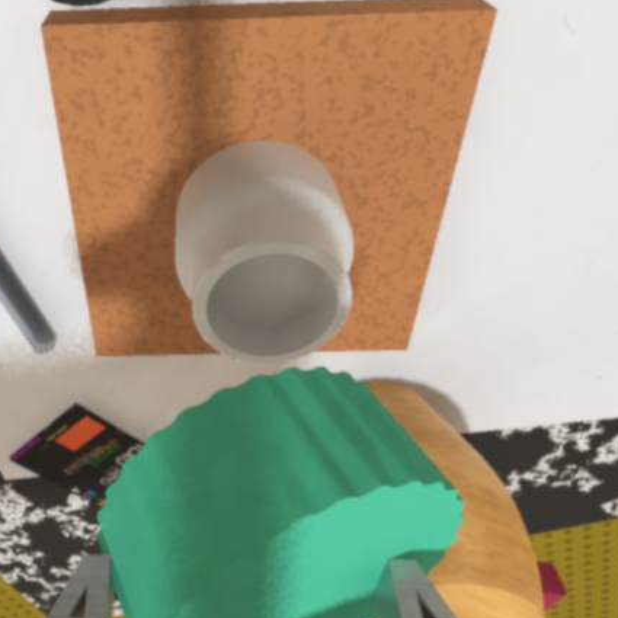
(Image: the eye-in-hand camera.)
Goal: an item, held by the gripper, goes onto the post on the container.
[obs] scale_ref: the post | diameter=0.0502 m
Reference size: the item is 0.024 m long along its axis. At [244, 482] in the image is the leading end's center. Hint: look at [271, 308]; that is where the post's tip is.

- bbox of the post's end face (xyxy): [195, 243, 349, 363]
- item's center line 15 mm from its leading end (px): [285, 553]
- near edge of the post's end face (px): [265, 244]
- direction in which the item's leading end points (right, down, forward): [-0.38, -0.61, 0.69]
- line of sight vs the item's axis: 61°
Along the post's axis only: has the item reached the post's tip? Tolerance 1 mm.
no
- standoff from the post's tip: 8.6 cm
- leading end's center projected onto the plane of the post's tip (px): [224, 232]
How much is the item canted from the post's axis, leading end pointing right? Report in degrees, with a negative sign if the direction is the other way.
-22
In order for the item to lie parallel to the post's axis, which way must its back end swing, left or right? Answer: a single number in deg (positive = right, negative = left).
-22
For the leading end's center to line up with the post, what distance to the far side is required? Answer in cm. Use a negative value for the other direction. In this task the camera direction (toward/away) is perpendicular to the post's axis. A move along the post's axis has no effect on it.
3.0
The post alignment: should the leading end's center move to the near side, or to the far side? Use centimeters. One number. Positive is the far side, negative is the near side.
3.0
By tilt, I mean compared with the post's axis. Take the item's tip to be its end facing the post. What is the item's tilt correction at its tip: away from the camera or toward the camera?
The tip needs 5° away from the camera.
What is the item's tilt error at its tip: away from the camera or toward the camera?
The tip is off by 5° toward the camera.
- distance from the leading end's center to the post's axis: 3.2 cm
